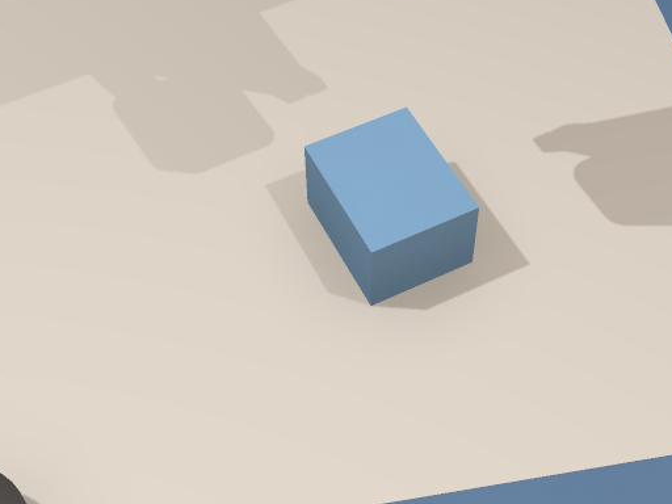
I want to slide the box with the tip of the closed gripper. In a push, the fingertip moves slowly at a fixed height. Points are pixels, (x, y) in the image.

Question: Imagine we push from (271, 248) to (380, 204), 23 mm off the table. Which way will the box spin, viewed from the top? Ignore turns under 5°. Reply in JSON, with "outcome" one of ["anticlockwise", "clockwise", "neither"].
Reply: {"outcome": "neither"}

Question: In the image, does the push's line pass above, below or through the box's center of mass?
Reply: Through it

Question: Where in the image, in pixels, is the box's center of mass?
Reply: (389, 204)

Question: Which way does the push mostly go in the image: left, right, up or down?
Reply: right
